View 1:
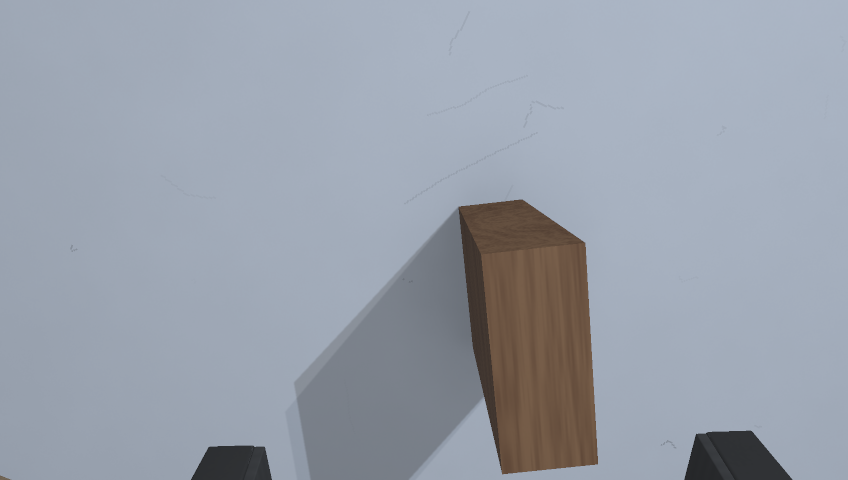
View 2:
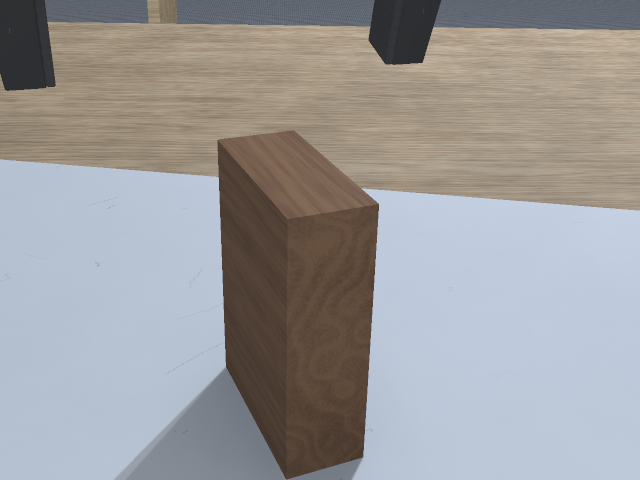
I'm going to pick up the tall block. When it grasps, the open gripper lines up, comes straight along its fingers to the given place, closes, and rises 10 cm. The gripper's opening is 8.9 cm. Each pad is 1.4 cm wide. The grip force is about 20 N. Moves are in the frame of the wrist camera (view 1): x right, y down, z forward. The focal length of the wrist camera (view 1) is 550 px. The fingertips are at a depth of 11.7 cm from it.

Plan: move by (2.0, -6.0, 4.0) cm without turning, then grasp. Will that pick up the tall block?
No

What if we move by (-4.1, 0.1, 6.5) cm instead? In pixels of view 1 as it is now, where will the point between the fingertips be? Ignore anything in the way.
(335, 386)
